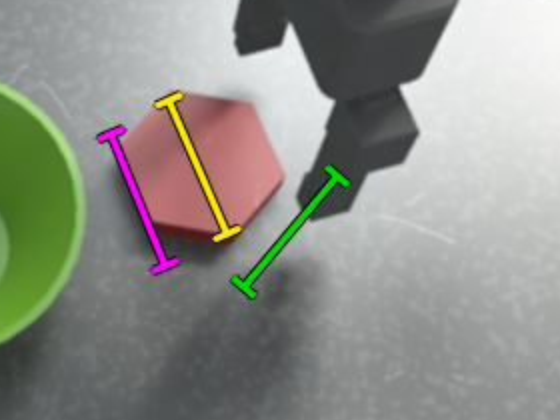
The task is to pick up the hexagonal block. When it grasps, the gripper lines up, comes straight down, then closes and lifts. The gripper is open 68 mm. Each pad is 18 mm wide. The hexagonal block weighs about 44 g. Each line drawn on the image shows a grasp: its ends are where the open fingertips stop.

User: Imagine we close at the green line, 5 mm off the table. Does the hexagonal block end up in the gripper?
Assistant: No
